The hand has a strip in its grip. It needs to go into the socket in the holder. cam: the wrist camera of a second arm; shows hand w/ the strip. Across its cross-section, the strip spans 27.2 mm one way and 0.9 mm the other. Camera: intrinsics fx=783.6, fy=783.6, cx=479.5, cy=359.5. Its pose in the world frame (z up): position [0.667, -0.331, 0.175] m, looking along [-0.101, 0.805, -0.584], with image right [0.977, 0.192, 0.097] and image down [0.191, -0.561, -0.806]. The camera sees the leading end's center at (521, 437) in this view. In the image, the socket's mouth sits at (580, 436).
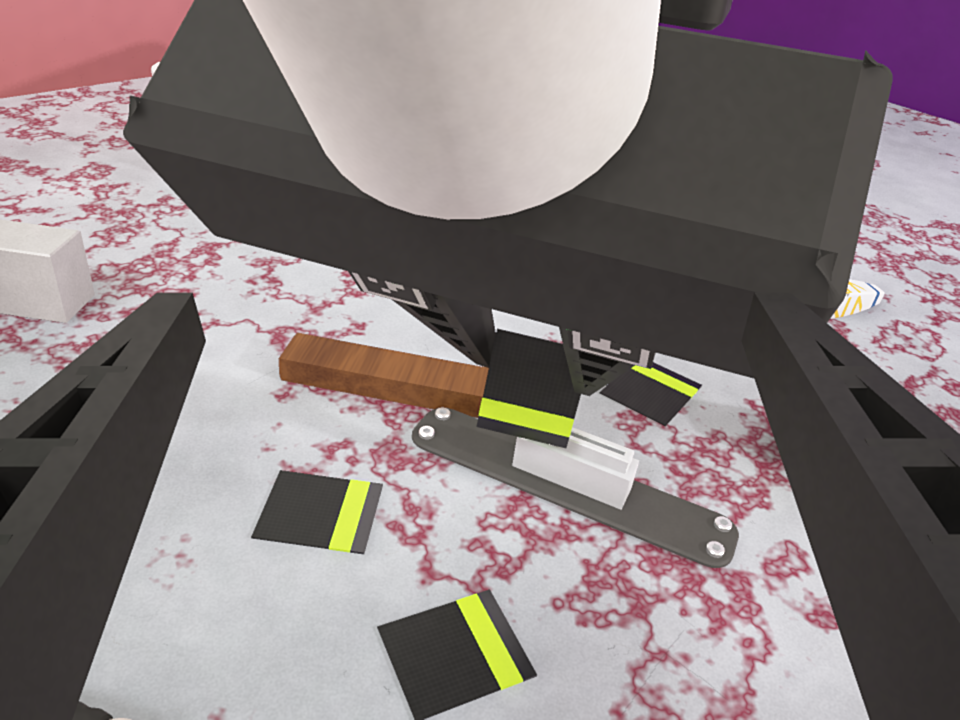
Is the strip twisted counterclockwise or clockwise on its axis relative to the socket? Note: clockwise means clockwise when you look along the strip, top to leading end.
counterclockwise
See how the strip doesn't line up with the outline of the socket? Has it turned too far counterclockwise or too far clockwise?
counterclockwise
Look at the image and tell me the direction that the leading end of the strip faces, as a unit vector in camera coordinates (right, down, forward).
[-0.18, 0.88, 0.43]
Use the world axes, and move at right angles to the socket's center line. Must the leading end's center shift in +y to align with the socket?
yes
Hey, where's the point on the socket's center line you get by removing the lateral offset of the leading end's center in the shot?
(582, 429)
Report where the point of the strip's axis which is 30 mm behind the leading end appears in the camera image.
(543, 346)
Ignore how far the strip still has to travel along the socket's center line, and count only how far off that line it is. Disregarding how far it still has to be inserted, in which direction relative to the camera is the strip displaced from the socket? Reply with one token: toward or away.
toward
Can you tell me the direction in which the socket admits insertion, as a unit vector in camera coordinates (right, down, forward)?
[-0.10, 0.81, 0.58]
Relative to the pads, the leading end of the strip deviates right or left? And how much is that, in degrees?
left, 2.0°
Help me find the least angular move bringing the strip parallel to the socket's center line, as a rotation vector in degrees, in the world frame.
[10, -3, 0]
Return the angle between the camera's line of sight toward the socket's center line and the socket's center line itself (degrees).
50.1°
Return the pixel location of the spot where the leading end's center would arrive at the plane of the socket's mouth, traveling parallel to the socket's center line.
(520, 444)
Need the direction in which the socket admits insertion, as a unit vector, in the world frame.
[0.00, 0.00, -1.00]
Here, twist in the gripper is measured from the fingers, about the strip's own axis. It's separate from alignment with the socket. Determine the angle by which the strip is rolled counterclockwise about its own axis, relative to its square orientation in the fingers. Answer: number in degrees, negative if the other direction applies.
9.6
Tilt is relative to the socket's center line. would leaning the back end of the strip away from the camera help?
no
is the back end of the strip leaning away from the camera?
yes
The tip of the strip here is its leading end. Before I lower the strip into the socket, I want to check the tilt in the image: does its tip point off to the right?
No
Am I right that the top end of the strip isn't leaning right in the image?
No
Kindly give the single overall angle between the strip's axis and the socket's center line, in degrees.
10.9°
